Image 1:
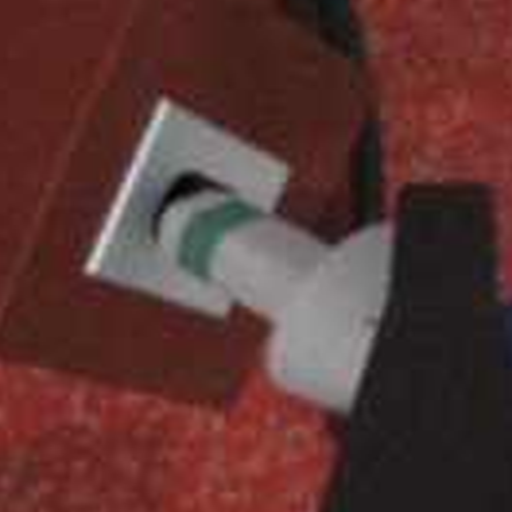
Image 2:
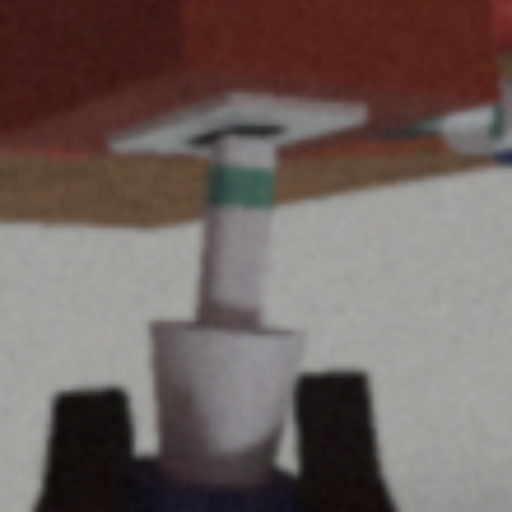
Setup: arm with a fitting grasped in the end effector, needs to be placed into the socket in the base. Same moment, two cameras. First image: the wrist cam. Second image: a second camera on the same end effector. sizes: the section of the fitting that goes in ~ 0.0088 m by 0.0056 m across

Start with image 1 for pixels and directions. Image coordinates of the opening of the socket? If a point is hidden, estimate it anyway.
(197, 216)

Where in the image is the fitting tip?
(187, 219)

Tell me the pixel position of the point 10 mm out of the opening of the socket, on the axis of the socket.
(275, 252)

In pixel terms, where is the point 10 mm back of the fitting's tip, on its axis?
(273, 267)

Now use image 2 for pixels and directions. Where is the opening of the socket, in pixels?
(235, 136)

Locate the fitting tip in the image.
(243, 140)

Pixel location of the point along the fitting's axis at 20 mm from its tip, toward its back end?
(225, 350)

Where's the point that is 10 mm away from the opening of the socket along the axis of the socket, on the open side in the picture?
(243, 239)

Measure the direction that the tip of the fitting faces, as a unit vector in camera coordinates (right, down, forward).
[0.08, -0.99, -0.08]

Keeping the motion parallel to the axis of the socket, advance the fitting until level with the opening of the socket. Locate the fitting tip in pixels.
(242, 132)

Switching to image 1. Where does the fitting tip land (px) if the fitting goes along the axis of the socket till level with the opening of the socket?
(182, 217)

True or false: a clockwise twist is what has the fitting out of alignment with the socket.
False

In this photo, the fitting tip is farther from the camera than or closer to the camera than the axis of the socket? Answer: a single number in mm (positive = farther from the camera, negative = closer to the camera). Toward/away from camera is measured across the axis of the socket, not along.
-1.9

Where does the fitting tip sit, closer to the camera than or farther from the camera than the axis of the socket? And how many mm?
1.9 mm closer

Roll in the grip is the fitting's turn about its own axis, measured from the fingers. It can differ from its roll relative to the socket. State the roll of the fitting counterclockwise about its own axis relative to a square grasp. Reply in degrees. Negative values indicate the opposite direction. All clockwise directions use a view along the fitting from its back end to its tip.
-12

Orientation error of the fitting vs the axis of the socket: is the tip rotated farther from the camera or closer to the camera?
closer

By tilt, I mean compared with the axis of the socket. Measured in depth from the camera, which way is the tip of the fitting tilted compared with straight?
Toward the camera

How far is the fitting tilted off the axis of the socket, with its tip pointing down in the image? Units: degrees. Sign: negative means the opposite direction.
-4

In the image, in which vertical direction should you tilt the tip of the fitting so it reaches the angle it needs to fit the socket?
Down

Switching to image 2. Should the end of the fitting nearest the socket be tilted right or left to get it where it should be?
left

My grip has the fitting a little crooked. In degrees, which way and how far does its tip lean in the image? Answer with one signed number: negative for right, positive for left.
-9°

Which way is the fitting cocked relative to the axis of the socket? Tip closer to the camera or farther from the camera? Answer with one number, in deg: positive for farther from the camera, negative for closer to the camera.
-5

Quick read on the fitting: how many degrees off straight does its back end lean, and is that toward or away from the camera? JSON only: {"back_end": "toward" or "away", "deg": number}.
{"back_end": "away", "deg": 5}
